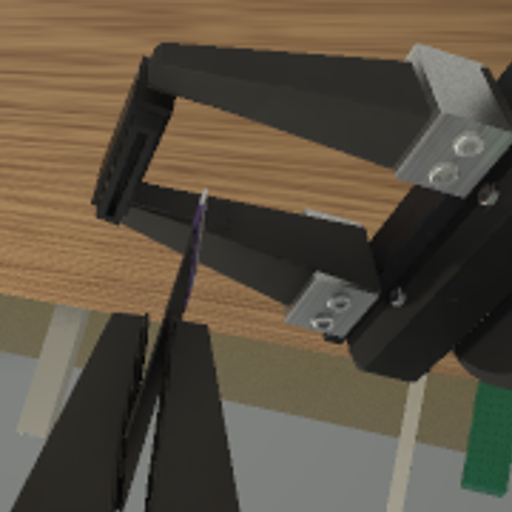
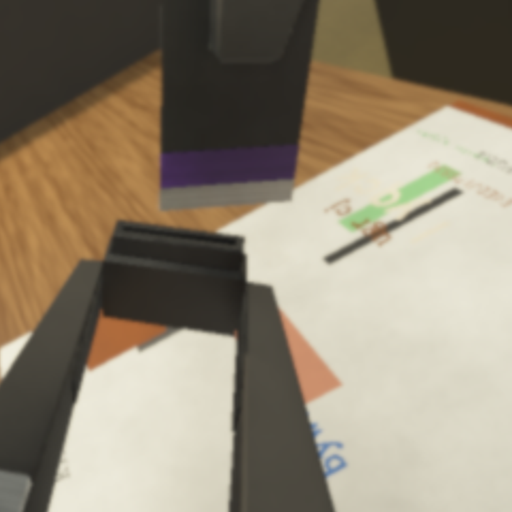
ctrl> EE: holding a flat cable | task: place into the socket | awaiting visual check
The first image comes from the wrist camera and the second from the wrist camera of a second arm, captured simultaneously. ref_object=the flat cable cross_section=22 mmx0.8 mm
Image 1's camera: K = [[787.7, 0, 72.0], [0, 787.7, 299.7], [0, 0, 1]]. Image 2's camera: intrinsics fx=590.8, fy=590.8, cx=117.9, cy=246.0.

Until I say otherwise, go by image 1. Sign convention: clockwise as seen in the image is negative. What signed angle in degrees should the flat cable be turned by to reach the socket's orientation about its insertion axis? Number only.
-16

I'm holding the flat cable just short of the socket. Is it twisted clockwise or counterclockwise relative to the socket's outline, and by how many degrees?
Counterclockwise, 16 degrees.

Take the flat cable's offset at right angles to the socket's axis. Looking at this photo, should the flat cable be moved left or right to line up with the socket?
It should be moved left.

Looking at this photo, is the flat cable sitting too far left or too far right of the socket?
It's sitting too far right.

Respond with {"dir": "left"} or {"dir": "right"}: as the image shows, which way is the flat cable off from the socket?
{"dir": "right"}

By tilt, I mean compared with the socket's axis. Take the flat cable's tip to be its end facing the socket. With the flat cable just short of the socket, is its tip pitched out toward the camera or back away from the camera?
Out toward the camera

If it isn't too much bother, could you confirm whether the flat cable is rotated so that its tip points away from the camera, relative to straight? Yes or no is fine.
No

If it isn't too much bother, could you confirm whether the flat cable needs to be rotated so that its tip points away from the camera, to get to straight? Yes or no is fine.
Yes

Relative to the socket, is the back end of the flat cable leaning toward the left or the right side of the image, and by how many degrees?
Toward the left side, 7 degrees

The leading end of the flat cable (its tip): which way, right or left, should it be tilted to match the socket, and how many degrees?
Left, 7°

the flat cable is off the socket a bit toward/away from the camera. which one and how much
toward, 4.1 mm

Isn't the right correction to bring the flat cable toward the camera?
No
